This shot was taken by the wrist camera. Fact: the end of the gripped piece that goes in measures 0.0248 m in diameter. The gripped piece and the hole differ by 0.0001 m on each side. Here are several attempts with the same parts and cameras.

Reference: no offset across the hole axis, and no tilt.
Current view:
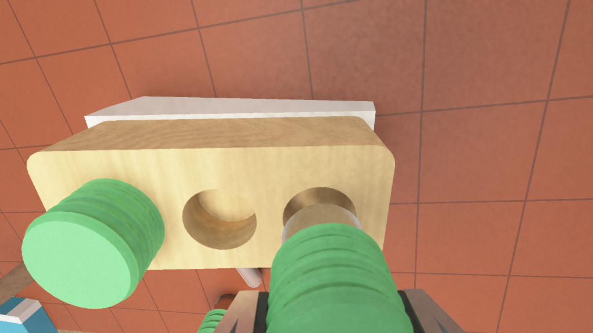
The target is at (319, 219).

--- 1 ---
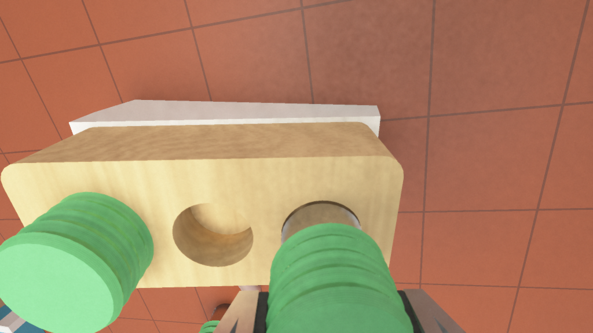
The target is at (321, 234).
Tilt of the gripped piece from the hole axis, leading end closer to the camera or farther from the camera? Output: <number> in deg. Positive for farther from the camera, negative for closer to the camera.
0
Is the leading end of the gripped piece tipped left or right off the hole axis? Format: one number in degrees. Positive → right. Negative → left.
0
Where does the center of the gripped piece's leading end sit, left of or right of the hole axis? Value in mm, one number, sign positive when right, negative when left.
-0.1
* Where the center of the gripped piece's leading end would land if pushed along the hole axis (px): (321, 234)
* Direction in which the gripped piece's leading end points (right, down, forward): [-0.02, -0.43, 0.90]
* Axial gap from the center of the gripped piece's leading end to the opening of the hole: 0.5 mm

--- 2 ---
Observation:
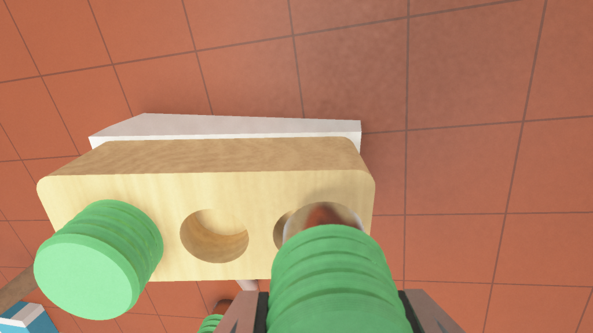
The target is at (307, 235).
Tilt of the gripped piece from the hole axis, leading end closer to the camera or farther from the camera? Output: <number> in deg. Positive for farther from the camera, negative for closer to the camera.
-3
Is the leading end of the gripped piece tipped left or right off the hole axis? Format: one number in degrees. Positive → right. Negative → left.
1
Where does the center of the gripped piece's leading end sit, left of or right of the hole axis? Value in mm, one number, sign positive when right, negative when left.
5.4
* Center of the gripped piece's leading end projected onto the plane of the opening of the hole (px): (319, 210)
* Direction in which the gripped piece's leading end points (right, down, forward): [0.00, -0.47, 0.88]
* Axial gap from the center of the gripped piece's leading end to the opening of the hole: 12.3 mm
